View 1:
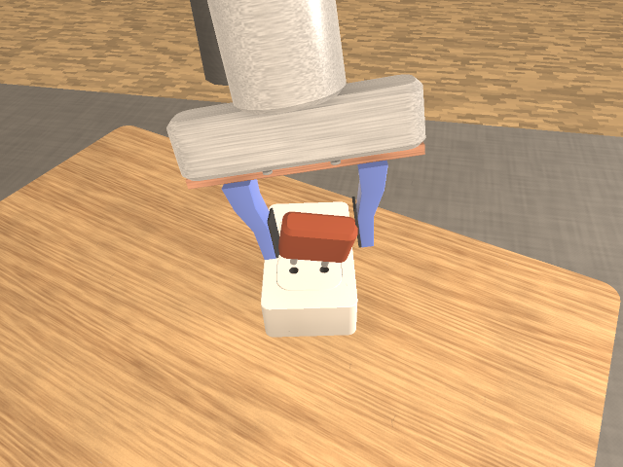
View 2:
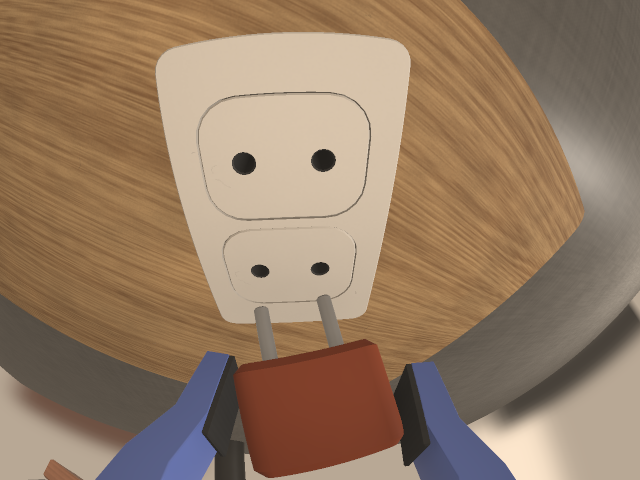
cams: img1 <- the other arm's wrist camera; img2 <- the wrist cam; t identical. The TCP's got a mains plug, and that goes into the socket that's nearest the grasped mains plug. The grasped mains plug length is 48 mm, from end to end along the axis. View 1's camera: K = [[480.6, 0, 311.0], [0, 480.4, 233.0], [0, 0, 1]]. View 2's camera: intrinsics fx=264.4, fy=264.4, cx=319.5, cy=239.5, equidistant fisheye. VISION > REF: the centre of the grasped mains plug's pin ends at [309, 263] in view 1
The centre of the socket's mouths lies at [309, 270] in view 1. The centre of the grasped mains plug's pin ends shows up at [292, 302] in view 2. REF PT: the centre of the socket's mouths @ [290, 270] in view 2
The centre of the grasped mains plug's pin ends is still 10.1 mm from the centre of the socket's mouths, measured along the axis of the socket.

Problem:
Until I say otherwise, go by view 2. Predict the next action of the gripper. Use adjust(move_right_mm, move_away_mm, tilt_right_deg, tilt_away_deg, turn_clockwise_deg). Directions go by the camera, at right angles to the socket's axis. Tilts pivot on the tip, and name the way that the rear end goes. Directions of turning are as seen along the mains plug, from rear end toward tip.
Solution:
adjust(-0.5, -3.7, -10, -17, -1)

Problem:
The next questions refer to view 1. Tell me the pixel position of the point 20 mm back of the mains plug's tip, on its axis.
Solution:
[313, 248]

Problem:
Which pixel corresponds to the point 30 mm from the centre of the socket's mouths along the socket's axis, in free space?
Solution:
[307, 235]

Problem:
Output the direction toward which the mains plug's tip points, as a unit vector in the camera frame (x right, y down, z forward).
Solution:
[-0.14, 0.49, 0.86]

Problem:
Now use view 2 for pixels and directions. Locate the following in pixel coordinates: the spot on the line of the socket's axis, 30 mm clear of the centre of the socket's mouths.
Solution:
[292, 357]

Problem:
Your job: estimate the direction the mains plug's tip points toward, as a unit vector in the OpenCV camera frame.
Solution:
[-0.24, -0.81, 0.54]

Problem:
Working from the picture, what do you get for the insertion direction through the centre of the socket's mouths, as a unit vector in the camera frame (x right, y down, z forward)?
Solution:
[-0.09, -0.62, 0.78]

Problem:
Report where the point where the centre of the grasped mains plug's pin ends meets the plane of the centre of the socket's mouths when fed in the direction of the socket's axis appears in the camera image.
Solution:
[291, 278]

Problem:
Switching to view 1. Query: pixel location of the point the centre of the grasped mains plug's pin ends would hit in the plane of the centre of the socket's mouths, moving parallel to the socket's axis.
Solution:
[309, 274]
